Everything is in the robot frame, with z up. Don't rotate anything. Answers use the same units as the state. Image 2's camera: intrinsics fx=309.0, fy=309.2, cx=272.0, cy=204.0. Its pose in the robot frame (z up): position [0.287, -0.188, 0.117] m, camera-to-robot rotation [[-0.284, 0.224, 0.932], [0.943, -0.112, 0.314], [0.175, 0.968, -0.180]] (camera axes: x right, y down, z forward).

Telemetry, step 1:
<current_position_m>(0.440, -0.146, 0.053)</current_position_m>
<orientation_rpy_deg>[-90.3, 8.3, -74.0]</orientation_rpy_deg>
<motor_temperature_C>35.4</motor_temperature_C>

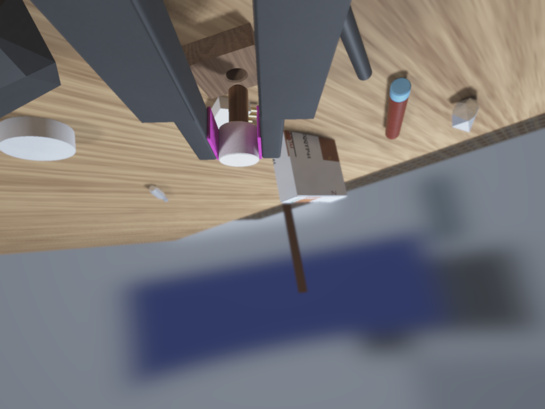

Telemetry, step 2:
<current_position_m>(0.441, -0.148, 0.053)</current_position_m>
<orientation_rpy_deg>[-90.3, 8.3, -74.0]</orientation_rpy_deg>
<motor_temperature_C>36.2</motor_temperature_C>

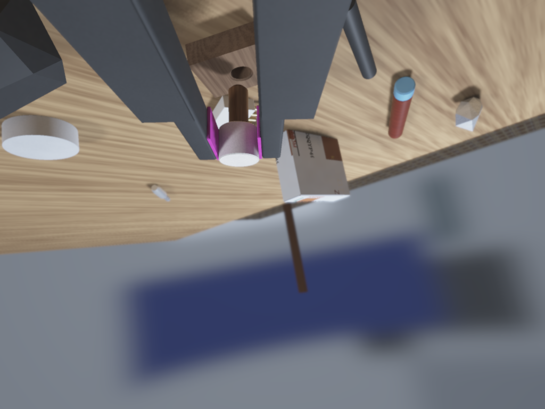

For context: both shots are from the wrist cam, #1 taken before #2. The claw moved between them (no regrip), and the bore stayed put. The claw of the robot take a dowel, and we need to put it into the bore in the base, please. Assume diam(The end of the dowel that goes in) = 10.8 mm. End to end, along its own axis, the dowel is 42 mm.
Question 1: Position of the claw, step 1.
(0.440, -0.146, 0.053)
